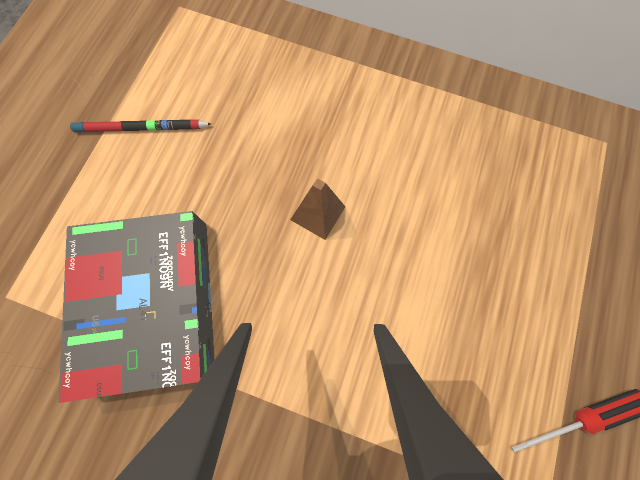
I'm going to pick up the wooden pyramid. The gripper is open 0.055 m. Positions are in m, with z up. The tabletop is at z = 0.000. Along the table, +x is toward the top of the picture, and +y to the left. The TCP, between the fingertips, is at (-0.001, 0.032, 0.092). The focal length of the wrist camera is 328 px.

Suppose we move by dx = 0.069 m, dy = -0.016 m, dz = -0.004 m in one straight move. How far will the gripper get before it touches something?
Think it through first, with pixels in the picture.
Path of the gripper's tip: (313, 327) to (344, 187)
Height above the table: 0.092 m to 0.088 m
Nothing is in the way.
Answer: All the way

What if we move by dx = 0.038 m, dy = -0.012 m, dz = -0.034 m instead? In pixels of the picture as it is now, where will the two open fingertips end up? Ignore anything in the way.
(286, 258) and (381, 259)

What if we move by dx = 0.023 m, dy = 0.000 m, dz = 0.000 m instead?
(254, 275) and (371, 277)

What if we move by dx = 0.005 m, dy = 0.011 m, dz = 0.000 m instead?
(227, 315) and (348, 316)
